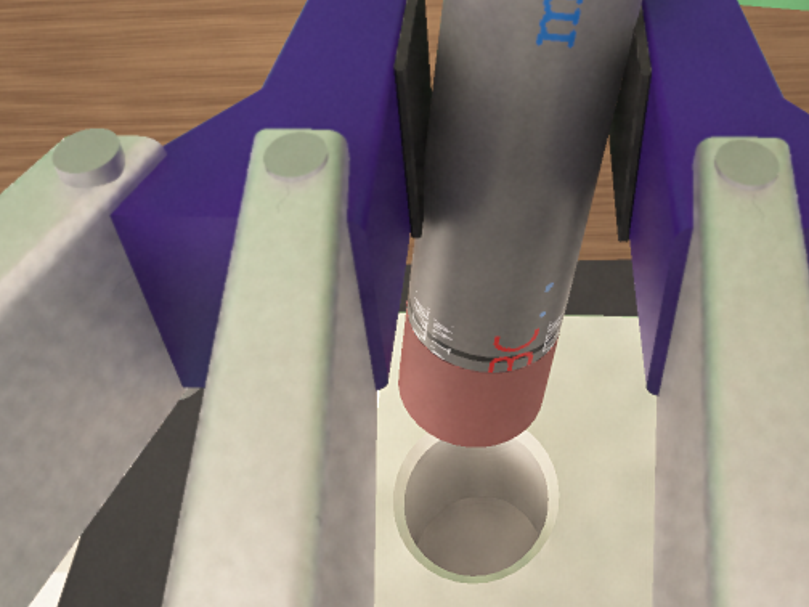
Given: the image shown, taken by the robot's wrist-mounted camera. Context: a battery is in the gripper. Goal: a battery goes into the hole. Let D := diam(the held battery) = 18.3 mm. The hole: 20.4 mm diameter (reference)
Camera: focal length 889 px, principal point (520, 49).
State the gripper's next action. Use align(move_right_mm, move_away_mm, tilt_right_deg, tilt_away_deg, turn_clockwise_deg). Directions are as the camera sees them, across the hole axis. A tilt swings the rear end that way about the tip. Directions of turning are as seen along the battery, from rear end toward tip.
align(0.1, -2.2, -8, -7, 0)
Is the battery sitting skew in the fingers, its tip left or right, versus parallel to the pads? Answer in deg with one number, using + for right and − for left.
-8
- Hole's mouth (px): (476, 493)
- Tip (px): (471, 383)
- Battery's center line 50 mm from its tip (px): (533, 43)
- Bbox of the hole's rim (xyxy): [403, 424, 548, 571]
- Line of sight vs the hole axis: 25 degrees
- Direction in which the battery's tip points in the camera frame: [-0.15, 0.85, 0.51]
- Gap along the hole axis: 25 mm
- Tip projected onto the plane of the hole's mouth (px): (475, 477)
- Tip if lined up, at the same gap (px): (472, 399)
